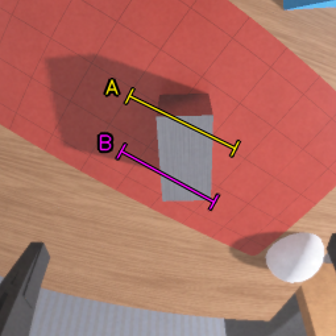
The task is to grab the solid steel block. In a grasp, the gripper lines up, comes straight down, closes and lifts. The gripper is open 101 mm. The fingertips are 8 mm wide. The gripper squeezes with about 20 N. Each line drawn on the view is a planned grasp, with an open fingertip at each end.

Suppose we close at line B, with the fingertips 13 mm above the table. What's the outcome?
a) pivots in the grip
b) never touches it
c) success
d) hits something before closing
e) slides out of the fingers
e
